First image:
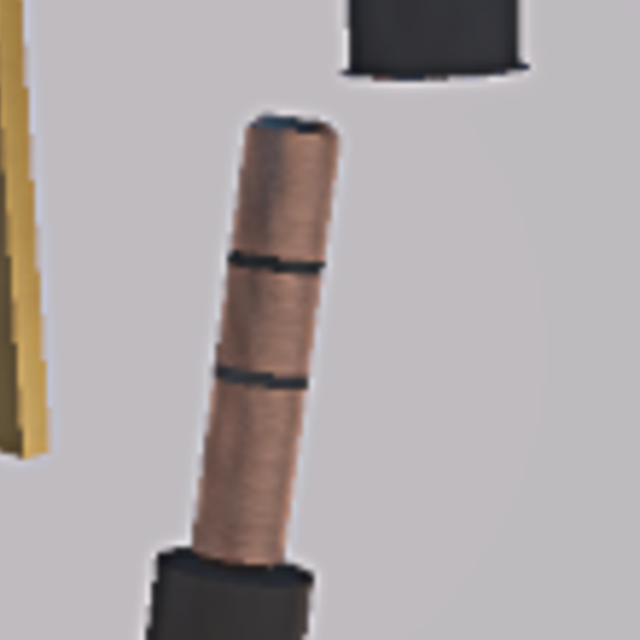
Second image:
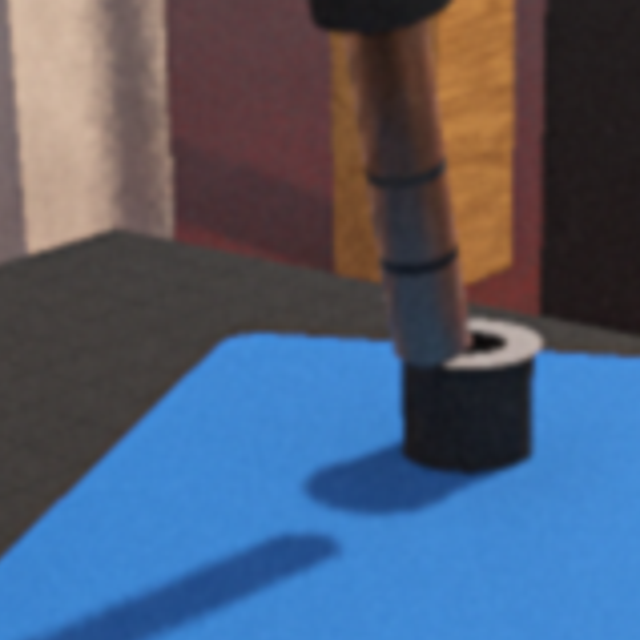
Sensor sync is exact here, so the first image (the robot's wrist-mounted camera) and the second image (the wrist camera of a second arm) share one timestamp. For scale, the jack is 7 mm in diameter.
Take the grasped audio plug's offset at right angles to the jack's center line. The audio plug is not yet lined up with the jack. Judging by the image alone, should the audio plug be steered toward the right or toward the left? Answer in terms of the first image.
Toward the right
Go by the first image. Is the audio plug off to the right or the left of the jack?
It's off to the left.
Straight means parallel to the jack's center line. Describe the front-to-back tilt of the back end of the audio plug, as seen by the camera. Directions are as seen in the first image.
Leaning toward the camera
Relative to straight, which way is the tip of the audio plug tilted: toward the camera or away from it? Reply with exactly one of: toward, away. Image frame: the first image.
away
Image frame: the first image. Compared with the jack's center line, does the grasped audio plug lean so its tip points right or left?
right
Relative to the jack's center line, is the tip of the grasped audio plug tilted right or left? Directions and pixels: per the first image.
right
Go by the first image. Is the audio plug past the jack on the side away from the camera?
No
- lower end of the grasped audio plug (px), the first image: x=295, y=118
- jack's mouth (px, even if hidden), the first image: x=434, y=68
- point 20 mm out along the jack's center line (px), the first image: x=438, y=358
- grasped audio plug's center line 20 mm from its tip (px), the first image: x=255, y=419
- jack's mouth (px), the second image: x=467, y=343
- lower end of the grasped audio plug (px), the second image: x=433, y=354
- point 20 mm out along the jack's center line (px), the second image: x=468, y=114
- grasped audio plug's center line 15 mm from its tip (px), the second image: x=408, y=188
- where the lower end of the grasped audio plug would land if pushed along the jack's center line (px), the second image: x=433, y=381
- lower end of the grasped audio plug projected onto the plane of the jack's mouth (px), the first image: x=294, y=81
